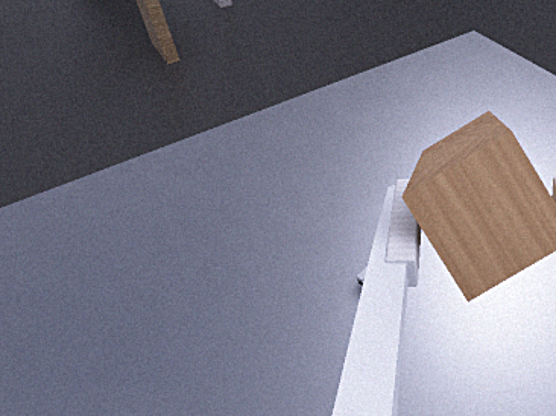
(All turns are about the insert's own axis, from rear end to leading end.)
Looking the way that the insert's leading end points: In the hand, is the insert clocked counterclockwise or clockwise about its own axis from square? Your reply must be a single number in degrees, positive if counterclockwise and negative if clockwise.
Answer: 30.2
